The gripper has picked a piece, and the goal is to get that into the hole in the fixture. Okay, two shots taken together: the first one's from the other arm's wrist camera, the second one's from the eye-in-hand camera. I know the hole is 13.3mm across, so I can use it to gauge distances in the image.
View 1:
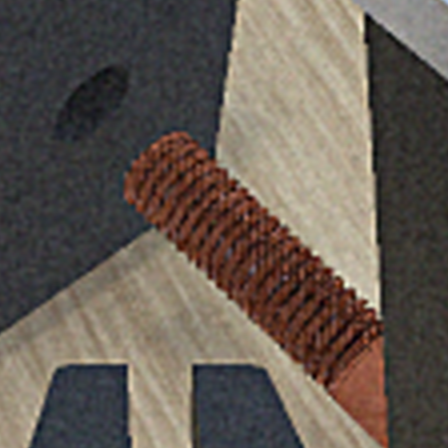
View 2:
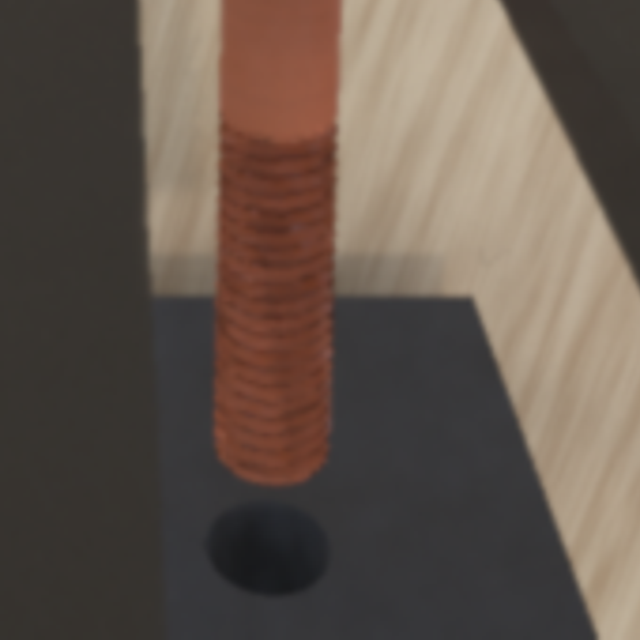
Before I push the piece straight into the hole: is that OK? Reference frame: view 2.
Yes. It's lined up and straight, so guide it straight in.
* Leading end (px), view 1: (154, 164)
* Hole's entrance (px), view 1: (92, 104)
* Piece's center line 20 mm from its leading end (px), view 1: (260, 265)
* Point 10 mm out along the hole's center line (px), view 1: (142, 152)
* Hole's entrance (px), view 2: (268, 546)
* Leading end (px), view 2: (271, 446)
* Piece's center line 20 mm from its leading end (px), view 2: (275, 278)
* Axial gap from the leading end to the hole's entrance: 12.5 mm
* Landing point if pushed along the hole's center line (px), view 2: (268, 546)
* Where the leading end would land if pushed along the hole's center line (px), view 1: (92, 104)
